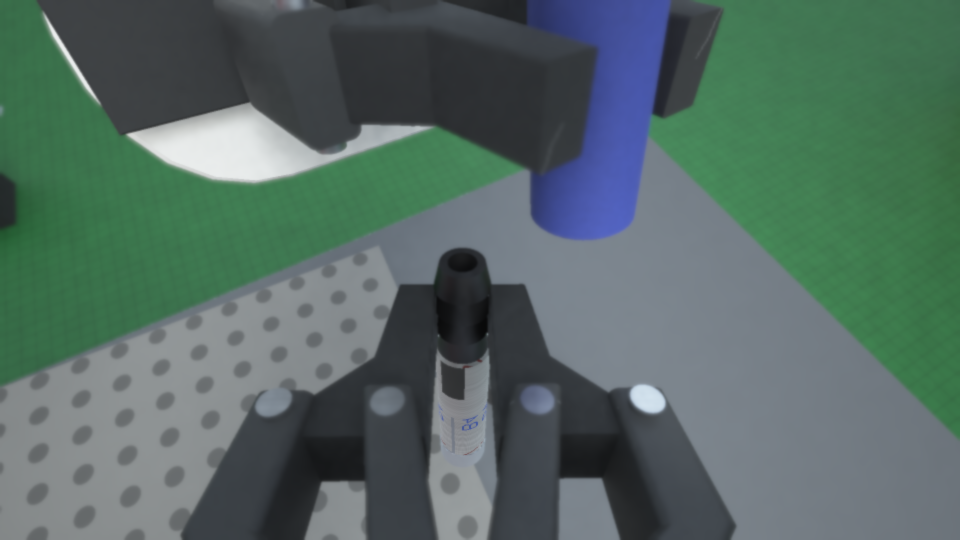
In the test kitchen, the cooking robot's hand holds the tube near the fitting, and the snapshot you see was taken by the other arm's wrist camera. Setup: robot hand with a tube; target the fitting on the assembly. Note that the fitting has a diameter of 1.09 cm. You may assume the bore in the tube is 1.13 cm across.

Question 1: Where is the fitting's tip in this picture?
(462, 262)

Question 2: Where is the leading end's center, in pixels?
(581, 211)

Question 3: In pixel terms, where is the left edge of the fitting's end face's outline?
(439, 259)

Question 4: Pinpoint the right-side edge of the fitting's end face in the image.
(486, 264)

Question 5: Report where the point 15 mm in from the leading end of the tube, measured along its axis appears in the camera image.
(588, 116)

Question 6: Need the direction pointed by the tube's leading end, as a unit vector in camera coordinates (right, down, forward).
[0.10, 0.76, 0.64]

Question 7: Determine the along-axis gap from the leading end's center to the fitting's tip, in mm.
12

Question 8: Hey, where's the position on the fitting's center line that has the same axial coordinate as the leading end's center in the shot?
(462, 204)

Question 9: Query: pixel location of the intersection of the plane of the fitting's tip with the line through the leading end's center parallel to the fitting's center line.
(568, 269)

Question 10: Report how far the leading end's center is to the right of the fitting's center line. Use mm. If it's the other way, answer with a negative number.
19

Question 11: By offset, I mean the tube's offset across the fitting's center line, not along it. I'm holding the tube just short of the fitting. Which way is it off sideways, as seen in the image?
Right.

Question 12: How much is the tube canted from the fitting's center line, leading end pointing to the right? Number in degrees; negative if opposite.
7

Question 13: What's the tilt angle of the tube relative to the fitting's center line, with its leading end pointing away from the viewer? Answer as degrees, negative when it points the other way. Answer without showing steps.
-1
